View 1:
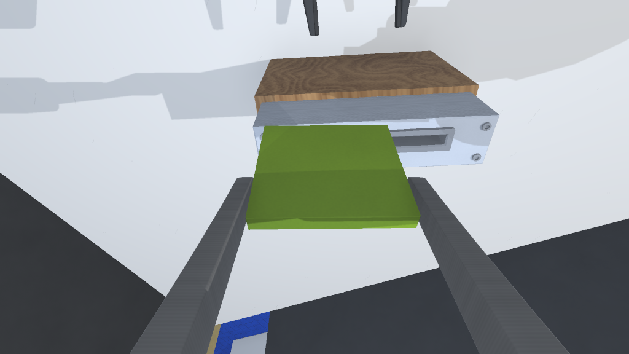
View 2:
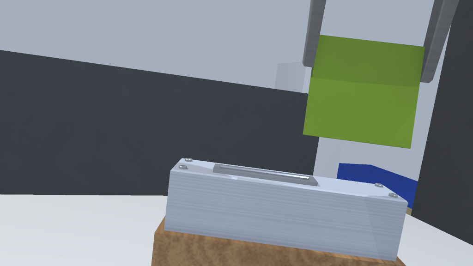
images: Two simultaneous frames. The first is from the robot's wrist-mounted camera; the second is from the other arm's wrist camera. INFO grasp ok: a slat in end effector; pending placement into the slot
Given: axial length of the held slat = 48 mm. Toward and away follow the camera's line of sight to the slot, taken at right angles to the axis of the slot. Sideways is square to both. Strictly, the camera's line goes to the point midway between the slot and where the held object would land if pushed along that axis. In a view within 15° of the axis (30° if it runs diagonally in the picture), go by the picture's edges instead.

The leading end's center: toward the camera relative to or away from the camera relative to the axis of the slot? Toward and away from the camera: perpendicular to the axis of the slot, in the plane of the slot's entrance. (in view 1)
toward
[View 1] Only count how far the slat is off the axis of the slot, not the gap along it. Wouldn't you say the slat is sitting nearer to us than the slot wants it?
Yes
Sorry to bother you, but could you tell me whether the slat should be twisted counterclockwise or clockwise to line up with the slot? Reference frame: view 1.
Counterclockwise
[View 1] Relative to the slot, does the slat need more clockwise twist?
No.
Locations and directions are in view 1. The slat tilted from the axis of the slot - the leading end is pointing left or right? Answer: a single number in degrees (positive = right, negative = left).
2
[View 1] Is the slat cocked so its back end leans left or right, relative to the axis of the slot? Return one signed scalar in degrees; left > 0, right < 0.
2
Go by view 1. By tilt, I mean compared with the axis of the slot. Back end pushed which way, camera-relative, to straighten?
Toward the camera.
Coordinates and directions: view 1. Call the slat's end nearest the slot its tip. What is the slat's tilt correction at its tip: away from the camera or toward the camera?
The tip needs 6° away from the camera.
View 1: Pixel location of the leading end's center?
[325, 130]
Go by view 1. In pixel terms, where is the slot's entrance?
[398, 142]
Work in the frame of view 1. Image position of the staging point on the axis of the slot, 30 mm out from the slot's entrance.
[414, 176]
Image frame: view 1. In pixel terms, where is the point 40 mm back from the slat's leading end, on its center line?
[331, 203]
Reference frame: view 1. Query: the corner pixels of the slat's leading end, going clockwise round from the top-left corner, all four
[264, 125], [387, 124], [384, 135], [265, 136]
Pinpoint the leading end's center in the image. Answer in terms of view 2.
[355, 141]
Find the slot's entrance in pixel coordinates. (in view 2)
[264, 172]
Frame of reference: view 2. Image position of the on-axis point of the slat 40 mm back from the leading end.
[366, 58]
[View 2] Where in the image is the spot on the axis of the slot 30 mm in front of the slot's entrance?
[272, 119]
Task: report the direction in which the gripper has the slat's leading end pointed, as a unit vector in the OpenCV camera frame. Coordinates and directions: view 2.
[-0.13, 0.99, 0.02]
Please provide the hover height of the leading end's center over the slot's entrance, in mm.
26 mm
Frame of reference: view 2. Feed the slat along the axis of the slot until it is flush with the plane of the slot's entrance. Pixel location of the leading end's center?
[345, 194]
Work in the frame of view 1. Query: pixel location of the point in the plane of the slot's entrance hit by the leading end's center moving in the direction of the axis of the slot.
[323, 105]
